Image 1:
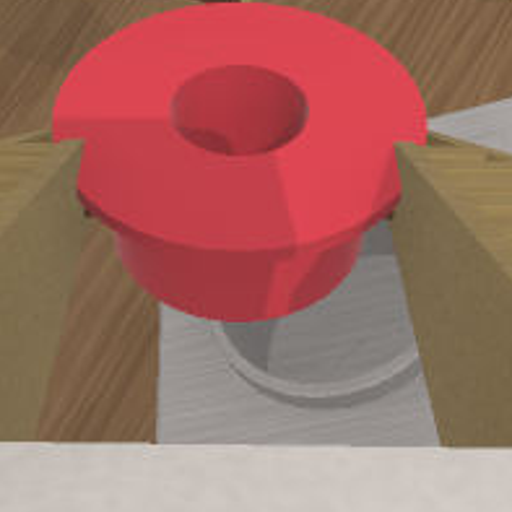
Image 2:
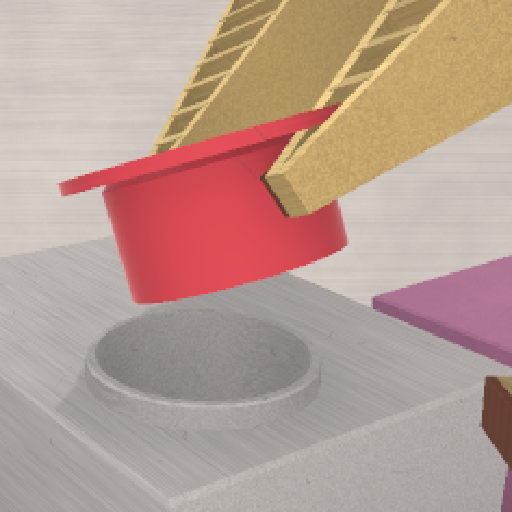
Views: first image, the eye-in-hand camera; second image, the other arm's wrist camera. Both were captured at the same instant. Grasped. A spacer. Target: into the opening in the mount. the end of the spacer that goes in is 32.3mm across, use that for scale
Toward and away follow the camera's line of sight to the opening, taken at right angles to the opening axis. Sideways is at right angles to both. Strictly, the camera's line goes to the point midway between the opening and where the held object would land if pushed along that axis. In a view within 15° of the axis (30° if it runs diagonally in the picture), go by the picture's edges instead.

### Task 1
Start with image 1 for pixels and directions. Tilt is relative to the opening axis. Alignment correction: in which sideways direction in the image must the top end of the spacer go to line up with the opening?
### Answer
Left
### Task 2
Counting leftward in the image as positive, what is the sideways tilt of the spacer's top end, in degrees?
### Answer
-21°
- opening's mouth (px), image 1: (328,268)
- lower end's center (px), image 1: (238,219)
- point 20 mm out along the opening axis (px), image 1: (283,183)
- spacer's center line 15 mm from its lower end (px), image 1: (239,133)
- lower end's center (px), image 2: (239,270)
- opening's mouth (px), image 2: (203,352)
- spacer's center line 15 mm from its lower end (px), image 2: (212,169)
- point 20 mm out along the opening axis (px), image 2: (207,229)
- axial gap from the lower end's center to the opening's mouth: 15.6 mm
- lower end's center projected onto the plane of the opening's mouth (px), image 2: (235,368)
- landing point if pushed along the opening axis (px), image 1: (276,282)
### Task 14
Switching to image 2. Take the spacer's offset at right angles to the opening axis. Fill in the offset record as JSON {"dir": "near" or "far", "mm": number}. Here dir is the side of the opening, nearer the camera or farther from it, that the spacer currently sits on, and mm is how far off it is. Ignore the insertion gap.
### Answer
{"dir": "near", "mm": 5.7}
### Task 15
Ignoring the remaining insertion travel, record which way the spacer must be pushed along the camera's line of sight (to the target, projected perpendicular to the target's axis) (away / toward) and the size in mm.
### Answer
Away, 5.7 mm
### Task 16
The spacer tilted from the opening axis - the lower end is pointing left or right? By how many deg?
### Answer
right, 17°
